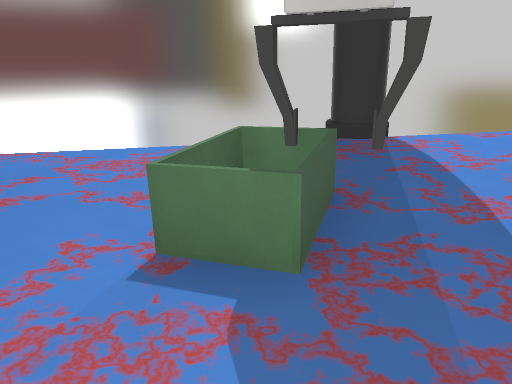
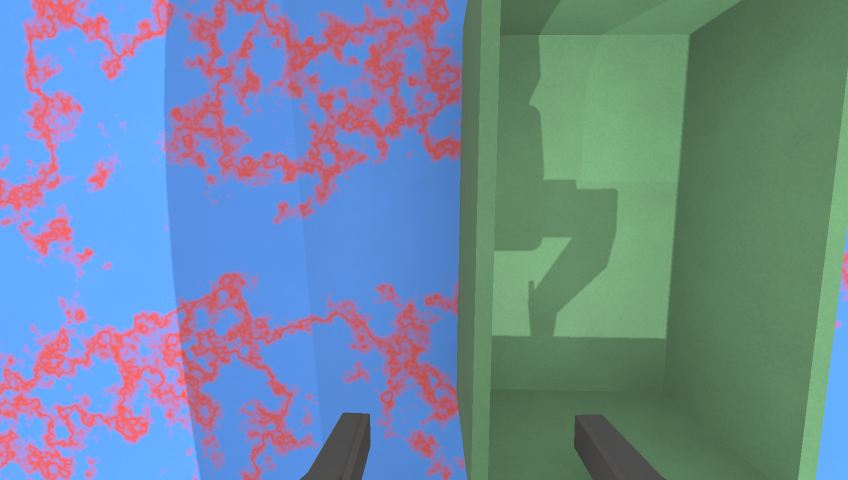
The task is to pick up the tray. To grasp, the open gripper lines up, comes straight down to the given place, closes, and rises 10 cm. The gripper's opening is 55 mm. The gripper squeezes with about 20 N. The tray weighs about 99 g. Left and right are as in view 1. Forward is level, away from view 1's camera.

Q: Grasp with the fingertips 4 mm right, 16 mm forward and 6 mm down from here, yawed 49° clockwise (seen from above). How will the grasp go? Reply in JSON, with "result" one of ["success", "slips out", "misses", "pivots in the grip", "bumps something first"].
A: {"result": "slips out"}
